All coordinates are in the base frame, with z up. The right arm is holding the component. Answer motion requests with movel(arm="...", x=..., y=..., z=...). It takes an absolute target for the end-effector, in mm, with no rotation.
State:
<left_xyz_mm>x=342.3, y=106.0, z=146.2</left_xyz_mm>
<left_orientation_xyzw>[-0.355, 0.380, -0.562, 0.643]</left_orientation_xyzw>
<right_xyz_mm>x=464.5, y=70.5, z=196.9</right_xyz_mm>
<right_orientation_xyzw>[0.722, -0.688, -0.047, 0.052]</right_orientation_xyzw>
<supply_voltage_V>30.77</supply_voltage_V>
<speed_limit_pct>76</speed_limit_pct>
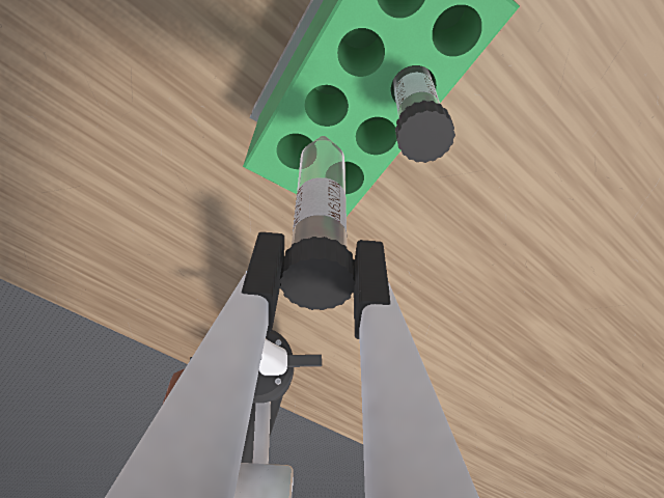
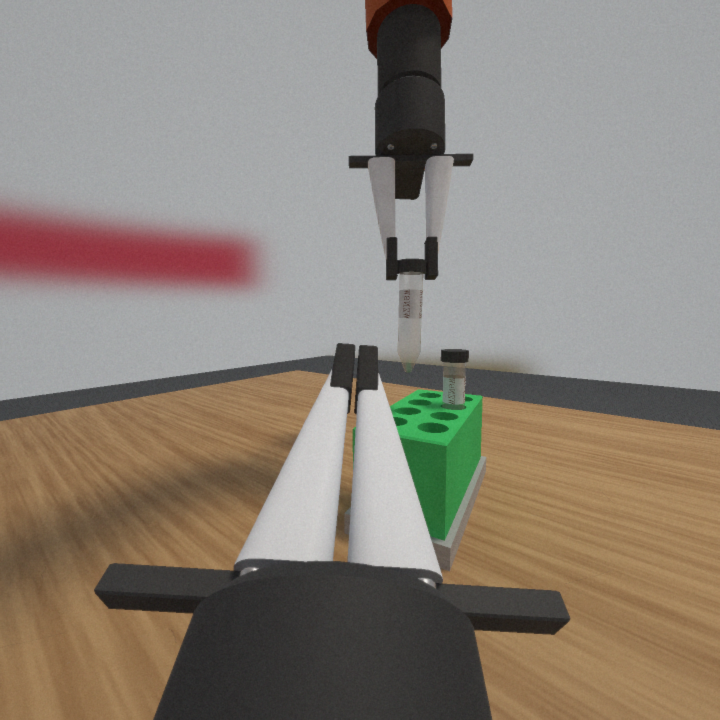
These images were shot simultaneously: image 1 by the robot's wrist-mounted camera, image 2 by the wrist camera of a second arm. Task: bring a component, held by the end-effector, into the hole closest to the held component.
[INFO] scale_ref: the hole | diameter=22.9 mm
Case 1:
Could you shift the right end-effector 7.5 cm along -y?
movel(arm="right", x=464.5, y=-4.5, z=196.9)
